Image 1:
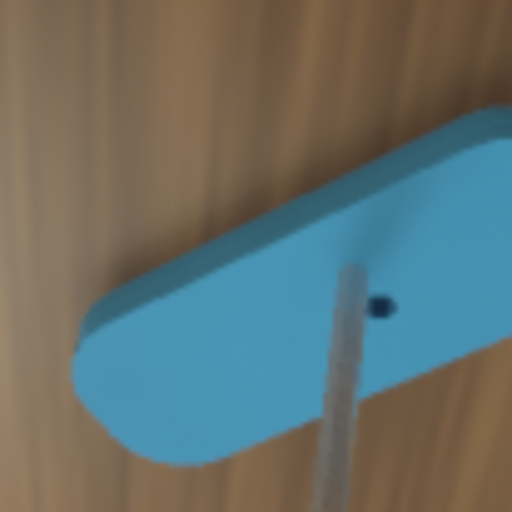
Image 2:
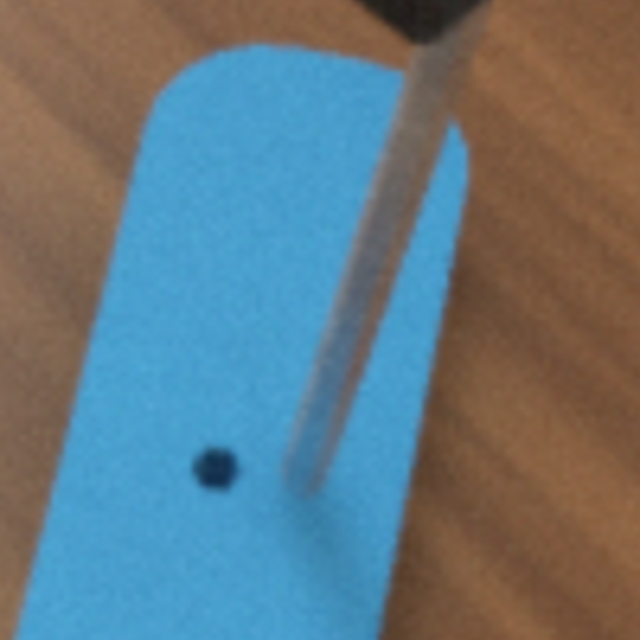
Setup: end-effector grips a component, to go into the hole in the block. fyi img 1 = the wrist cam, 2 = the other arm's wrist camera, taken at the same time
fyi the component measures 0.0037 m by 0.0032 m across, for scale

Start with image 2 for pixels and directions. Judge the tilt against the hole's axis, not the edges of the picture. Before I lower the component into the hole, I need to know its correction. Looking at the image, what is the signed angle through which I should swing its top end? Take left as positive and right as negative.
2.8°
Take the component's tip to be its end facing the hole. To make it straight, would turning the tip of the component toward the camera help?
No
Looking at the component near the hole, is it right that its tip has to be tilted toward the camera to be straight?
No
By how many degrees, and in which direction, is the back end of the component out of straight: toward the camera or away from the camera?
2.6°, away from the camera
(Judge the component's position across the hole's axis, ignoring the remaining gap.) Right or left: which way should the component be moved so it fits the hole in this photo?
left
